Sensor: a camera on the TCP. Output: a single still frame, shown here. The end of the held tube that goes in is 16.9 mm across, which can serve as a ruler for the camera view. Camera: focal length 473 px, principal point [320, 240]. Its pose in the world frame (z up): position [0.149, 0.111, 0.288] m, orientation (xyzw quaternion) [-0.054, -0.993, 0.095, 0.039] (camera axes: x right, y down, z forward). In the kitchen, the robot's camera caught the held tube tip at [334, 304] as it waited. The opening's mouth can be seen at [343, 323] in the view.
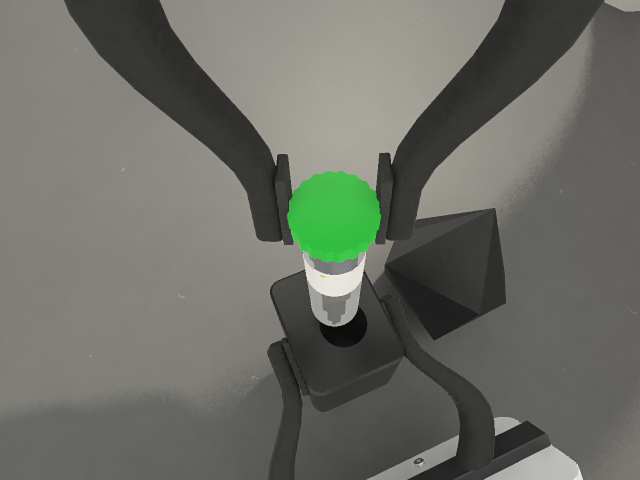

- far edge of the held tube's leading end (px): [335, 284]
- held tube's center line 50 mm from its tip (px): [334, 248]
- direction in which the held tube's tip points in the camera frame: [0.03, 0.42, 0.91]
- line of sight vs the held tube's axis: 17°
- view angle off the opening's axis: 17°
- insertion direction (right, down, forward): [0.03, 0.45, 0.89]
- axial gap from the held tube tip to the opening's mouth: 8.2 mm
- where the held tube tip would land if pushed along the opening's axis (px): [334, 311]

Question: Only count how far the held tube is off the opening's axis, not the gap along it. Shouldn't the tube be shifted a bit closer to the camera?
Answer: Yes

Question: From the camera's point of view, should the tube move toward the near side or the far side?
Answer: Toward the near side.

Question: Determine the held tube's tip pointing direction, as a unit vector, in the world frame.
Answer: [-0.07, 0.24, -0.97]

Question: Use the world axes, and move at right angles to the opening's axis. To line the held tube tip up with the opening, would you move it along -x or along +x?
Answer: -x

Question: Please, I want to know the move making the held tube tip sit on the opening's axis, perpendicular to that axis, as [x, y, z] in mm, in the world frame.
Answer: [-2.5, 4.9, 1.6]

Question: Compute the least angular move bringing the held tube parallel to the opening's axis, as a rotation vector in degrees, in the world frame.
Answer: [2, 0, 0]

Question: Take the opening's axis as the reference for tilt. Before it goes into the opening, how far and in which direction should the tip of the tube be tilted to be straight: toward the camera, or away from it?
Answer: 2° toward the camera

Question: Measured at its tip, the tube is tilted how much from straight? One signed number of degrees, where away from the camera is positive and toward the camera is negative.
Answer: +2°
